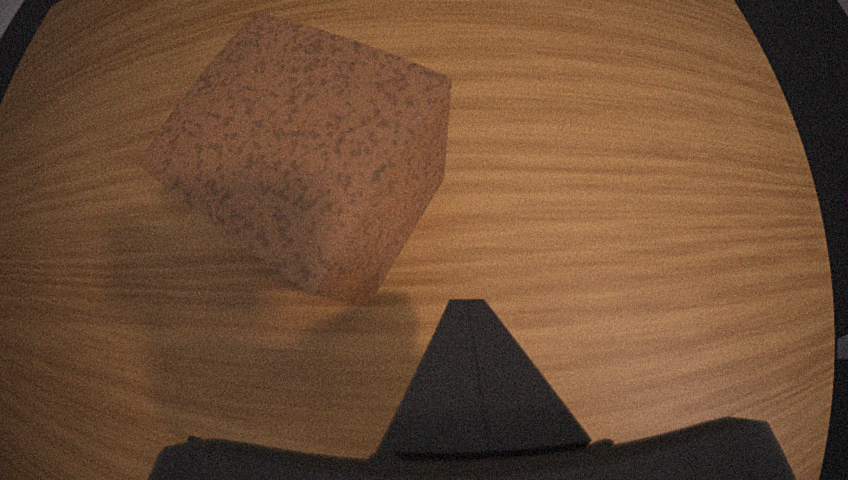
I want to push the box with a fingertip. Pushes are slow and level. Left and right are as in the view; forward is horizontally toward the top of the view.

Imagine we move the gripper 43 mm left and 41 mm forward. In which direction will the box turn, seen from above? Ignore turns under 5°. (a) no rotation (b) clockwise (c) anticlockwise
a
